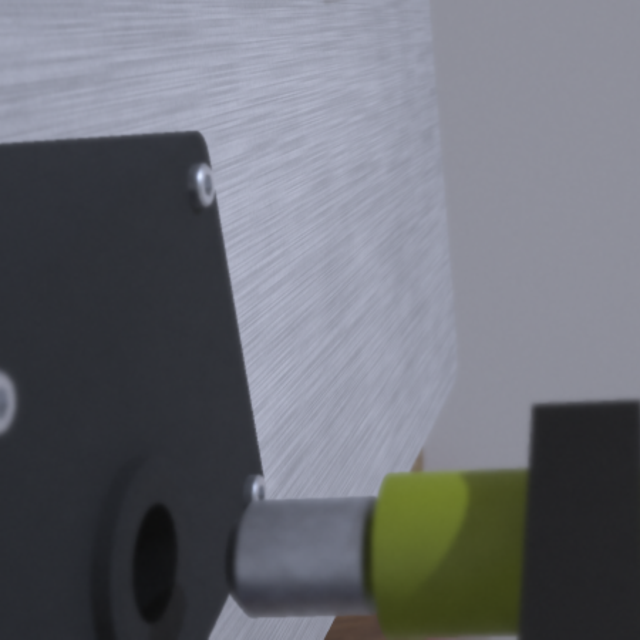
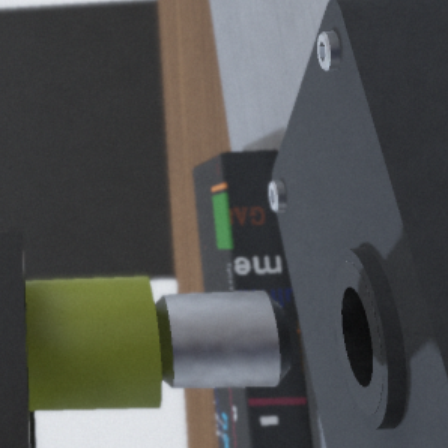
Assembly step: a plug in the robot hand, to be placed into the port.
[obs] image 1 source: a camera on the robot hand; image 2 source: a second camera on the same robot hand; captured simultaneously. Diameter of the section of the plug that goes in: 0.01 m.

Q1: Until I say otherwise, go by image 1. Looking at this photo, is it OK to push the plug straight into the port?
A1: Yes. It's lined up and straight, so guide it straight in.
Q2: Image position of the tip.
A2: (238, 558)
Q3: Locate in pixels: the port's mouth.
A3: (155, 562)
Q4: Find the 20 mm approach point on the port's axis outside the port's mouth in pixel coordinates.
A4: (370, 556)
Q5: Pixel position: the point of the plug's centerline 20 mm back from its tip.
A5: (456, 552)
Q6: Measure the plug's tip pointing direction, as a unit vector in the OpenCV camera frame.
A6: [-0.99, 0.06, 0.11]
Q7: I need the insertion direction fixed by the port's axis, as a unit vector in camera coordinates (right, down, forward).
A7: [-0.99, 0.06, 0.10]
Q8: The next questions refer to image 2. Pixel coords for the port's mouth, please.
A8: (357, 336)
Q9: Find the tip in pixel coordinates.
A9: (282, 337)
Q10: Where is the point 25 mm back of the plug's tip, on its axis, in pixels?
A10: (54, 344)
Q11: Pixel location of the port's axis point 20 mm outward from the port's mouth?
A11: (170, 341)
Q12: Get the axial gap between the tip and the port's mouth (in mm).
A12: 7.8 mm
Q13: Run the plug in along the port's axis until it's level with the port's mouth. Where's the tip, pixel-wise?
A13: (356, 335)
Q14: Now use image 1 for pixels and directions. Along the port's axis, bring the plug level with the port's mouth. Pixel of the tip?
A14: (155, 561)
